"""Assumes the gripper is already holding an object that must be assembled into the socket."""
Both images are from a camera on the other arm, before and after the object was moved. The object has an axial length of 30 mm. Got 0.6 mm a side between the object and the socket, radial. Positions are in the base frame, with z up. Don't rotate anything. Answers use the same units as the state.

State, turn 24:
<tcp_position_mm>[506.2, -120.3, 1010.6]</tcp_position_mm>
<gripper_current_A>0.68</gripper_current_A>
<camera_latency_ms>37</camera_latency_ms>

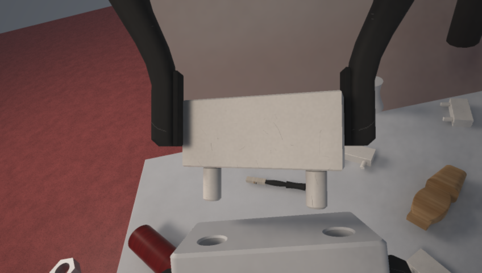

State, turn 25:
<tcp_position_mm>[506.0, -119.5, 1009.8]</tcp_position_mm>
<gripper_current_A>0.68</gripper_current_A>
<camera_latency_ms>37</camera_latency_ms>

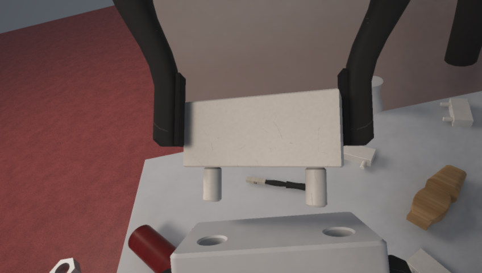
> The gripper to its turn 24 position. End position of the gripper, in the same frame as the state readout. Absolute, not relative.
[506.2, -120.3, 1010.6]

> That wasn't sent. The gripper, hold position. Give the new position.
[506.0, -119.5, 1009.8]

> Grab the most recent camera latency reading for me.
37 ms
